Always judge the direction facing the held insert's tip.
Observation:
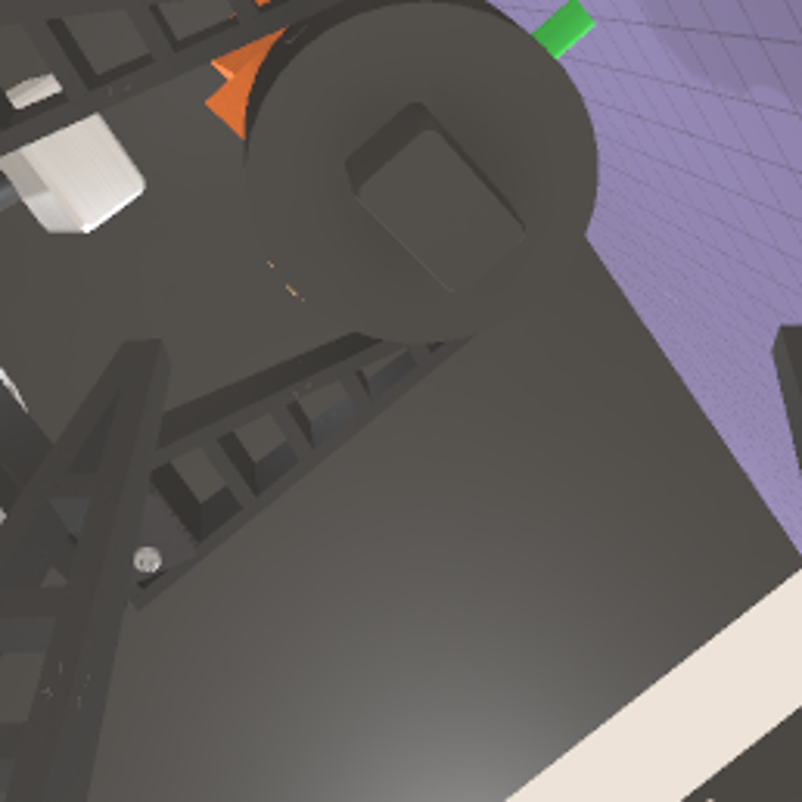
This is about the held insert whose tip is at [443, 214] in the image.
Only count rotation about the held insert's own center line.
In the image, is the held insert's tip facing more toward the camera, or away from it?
toward
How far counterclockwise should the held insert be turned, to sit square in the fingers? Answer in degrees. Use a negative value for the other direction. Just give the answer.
-18
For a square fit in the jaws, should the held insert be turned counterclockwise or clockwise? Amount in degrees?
18 deg clockwise
